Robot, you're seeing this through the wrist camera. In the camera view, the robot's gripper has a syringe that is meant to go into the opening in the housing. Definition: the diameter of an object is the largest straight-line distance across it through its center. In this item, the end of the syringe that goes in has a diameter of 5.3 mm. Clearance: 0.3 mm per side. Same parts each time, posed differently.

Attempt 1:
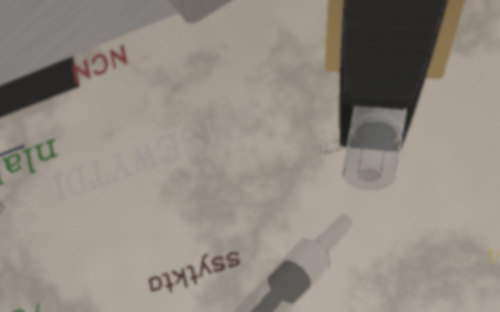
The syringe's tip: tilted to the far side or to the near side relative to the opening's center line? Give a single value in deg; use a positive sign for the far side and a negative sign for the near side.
9

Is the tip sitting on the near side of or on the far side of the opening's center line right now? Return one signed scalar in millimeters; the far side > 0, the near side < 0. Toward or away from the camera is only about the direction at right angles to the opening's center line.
9.3

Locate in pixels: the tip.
(346, 220)

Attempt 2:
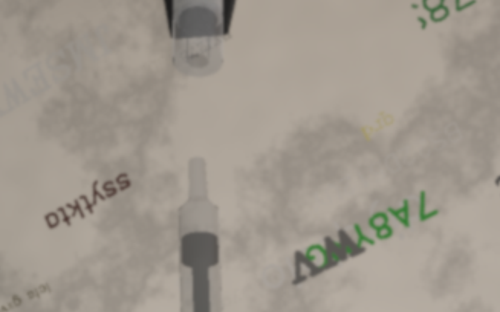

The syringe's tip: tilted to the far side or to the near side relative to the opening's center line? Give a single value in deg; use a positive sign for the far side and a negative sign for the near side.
1

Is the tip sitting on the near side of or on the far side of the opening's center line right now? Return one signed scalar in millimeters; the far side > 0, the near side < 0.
-1.2

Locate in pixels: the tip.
(197, 161)

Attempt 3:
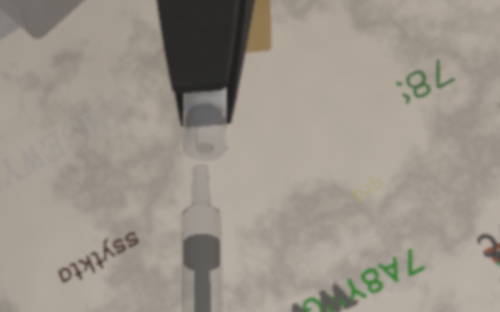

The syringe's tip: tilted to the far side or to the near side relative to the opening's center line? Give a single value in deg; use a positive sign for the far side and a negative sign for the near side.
1

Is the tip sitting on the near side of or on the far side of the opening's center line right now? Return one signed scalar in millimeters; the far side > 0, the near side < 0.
-23.8

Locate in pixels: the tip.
(200, 168)
